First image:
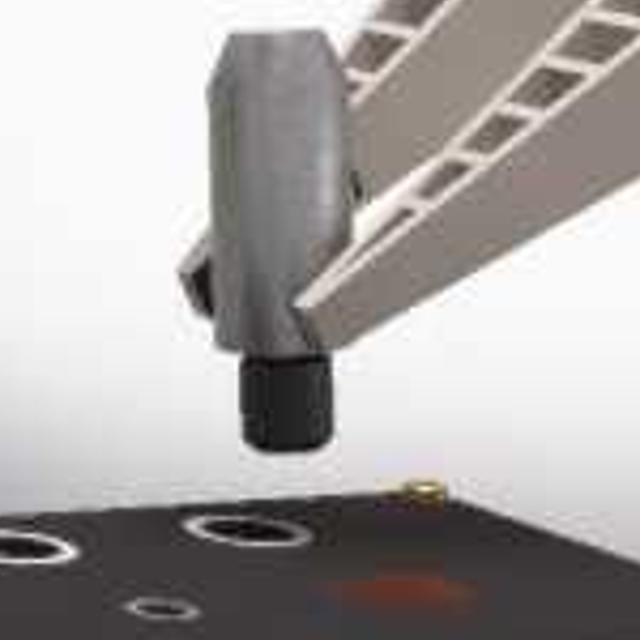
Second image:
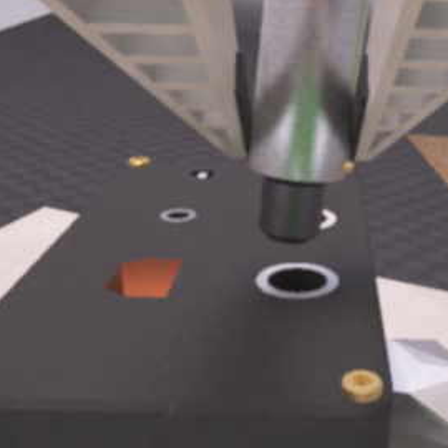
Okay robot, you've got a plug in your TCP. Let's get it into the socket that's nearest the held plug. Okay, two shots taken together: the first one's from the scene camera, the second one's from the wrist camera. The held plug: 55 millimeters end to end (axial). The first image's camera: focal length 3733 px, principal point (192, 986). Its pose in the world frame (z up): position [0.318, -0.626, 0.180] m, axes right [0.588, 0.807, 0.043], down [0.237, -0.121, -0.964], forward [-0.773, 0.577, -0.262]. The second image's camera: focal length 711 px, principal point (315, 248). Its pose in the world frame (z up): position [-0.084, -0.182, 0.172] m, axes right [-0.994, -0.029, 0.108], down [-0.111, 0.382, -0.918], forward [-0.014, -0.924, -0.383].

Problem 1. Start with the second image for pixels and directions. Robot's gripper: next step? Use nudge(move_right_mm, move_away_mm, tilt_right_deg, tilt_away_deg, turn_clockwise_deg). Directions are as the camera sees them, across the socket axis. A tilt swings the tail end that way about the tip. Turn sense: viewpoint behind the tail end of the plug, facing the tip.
nudge(1.9, 4.0, -6, -5, 0)
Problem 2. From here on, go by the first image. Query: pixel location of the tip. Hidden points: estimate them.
(288, 449)
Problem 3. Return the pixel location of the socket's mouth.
(248, 531)
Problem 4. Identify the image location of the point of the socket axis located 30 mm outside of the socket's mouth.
(270, 310)
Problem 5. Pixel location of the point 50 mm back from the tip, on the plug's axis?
(277, 68)
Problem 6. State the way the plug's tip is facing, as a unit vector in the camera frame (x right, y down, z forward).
[0.04, 0.95, 0.30]
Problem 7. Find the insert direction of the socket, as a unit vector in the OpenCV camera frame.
[-0.10, 0.94, 0.33]
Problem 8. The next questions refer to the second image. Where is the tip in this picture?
(288, 237)
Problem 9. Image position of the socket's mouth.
(297, 280)
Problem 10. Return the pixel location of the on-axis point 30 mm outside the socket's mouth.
(298, 143)
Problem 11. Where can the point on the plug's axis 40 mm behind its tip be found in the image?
(312, 34)
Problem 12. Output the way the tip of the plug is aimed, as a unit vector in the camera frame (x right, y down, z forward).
[-0.12, 0.95, 0.30]
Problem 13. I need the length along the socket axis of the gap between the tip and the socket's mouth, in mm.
11.4 mm
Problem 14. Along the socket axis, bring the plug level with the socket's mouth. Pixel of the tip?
(288, 288)
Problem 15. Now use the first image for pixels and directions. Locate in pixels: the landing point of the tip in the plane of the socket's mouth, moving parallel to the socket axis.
(279, 532)
